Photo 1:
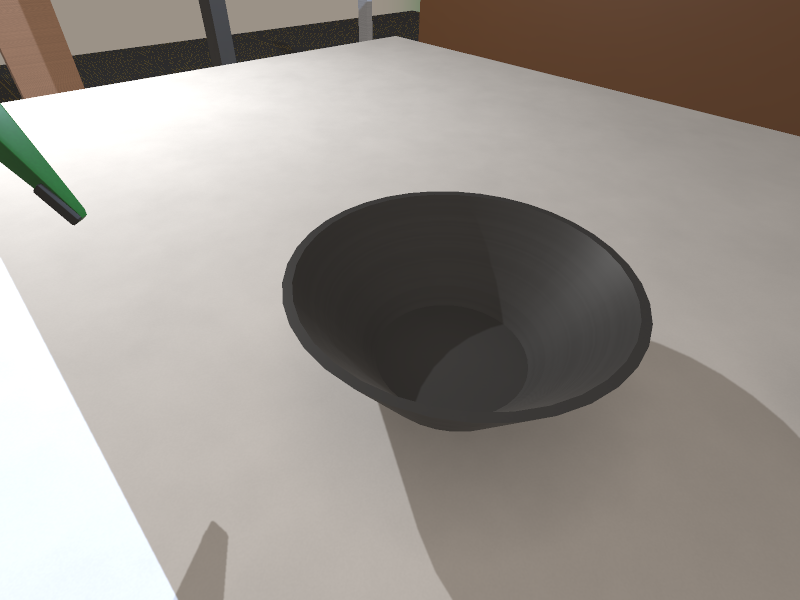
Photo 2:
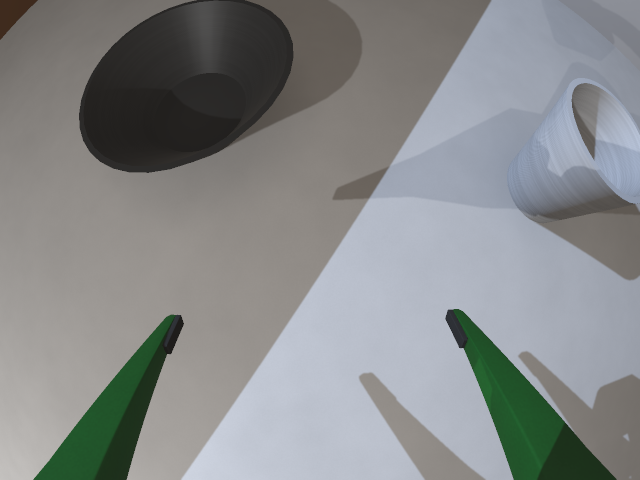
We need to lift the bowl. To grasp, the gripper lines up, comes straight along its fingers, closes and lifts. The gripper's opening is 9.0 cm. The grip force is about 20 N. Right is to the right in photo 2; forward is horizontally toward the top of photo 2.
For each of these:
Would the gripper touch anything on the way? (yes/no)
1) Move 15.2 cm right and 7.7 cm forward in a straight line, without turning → yes
